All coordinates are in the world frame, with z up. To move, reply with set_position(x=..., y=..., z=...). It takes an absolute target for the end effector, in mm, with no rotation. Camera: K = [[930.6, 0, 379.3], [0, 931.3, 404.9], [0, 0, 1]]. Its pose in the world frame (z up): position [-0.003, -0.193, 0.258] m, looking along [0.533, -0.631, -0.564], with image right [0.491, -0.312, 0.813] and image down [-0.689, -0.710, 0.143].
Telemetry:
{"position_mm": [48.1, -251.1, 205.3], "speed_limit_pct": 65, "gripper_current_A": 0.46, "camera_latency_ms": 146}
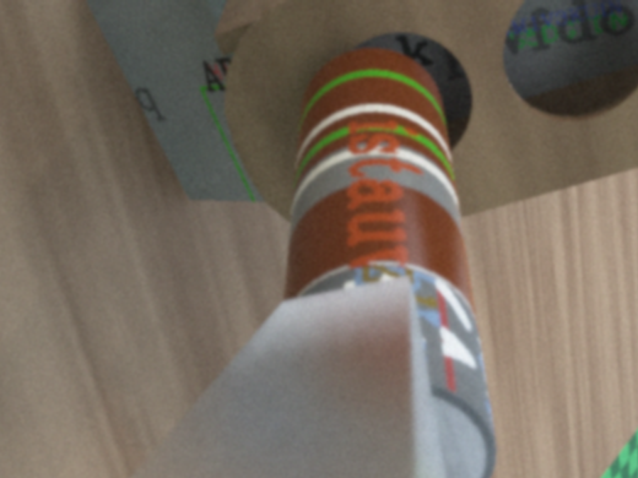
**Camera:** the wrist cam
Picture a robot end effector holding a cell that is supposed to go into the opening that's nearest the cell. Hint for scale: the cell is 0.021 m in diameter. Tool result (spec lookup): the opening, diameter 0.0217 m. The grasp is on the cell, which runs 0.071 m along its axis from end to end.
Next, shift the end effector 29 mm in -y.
set_position(x=48.1, y=-280.1, z=205.3)
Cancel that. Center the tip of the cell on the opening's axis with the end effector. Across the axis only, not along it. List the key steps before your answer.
Now at [48.1, -251.1, 205.3]
Move by [2.1, -0.7, 3.5]
x: 48.1 + 2.1 = 50.2
y: -251.1 - 0.7 = -251.8
z: 205.3 + 3.5 = 208.8
Final answer: set_position(x=50.2, y=-251.8, z=208.8)
